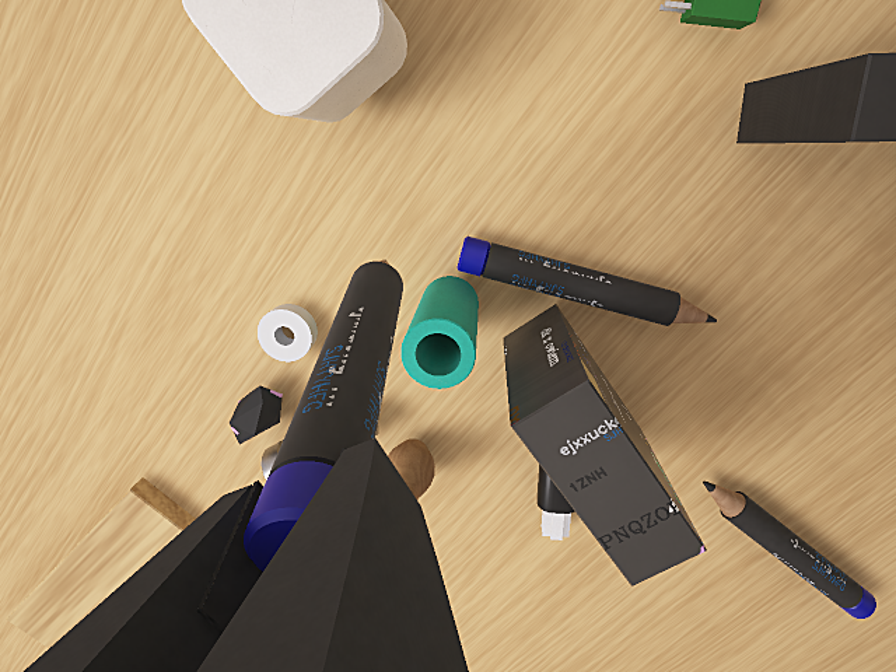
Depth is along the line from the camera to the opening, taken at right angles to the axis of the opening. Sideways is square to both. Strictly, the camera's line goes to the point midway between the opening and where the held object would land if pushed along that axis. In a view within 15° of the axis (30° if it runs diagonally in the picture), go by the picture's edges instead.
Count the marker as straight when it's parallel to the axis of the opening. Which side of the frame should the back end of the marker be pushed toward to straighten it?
Left

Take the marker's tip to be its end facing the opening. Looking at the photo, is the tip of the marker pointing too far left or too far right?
It's pointing too far left.

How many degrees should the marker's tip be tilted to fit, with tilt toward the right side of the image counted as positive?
7°

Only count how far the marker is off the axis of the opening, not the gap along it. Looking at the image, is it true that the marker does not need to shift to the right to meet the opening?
No

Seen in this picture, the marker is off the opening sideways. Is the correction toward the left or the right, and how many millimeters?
Toward the right, 26 mm

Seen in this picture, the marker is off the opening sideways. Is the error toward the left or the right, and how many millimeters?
Toward the left, 26 mm

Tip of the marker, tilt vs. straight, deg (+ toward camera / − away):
7°

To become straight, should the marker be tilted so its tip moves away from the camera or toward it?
It should be tilted so its tip moves away from the camera.

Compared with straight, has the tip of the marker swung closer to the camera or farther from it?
closer

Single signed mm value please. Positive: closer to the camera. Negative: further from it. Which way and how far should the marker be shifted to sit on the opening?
-20
